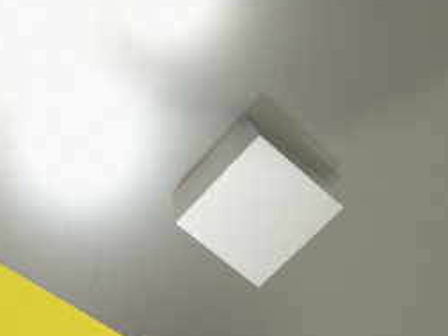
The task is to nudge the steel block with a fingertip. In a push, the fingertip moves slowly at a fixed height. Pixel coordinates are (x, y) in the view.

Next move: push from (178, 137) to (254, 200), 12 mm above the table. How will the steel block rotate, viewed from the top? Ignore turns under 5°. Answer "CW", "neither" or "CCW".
neither
